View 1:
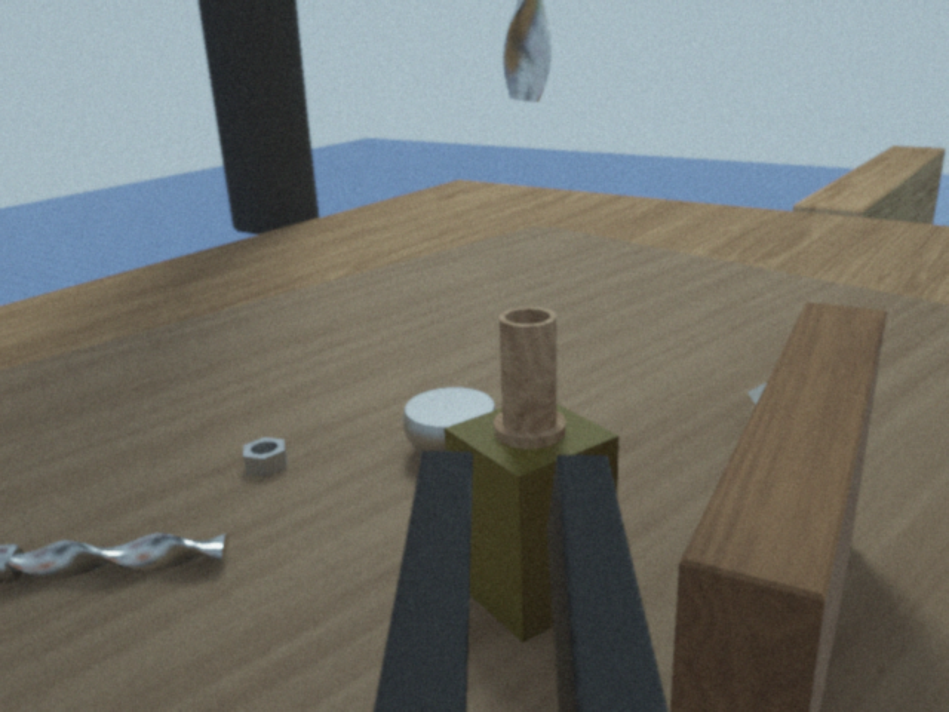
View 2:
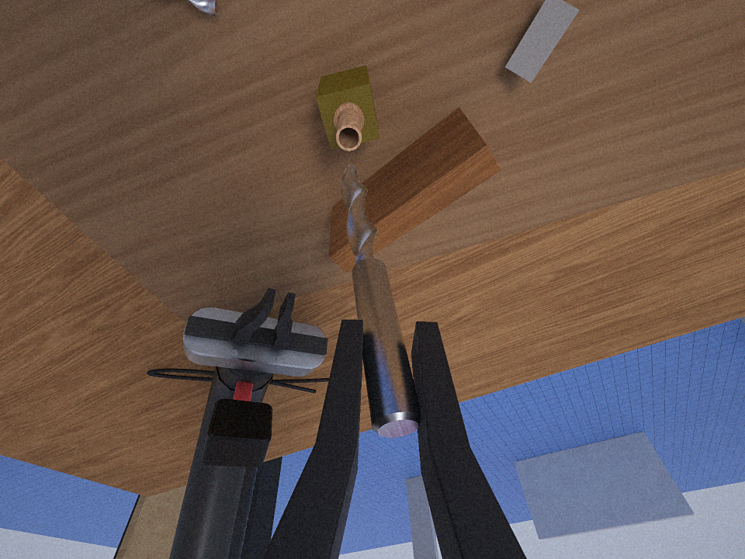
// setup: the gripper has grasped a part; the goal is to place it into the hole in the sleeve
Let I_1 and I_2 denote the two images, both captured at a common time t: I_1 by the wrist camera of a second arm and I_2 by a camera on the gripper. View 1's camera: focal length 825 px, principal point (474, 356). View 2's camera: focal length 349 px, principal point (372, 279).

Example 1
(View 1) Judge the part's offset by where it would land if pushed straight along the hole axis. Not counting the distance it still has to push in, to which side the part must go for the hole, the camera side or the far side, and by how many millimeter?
To the camera side, 2.9 mm.

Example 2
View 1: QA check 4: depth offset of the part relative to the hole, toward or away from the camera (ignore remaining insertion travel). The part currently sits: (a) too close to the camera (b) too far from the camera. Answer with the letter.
b

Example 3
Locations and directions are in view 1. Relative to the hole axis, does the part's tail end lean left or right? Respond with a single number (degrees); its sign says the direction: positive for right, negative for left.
5

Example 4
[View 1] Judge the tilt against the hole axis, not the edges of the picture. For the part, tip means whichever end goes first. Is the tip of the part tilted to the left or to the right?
The tip is tilted to the left.

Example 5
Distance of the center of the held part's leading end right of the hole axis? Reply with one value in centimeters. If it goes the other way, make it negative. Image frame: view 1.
0.02
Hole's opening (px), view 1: (527, 316)
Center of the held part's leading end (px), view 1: (524, 99)
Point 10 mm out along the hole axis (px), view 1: (526, 271)
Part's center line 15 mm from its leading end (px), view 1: (529, 18)
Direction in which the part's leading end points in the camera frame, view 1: [-0.05, 0.93, 0.38]
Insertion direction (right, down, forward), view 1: [0.04, 0.92, 0.38]
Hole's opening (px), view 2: (348, 138)
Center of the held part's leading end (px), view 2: (351, 175)
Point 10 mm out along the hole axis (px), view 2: (348, 146)
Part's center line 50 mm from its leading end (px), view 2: (367, 260)
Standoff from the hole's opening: 4.47 cm
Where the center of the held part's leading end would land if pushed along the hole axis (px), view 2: (351, 132)
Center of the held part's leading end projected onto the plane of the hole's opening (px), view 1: (528, 311)

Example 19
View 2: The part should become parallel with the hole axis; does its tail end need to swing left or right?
Left

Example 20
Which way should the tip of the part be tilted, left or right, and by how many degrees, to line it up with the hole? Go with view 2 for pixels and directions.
Right, 5 degrees
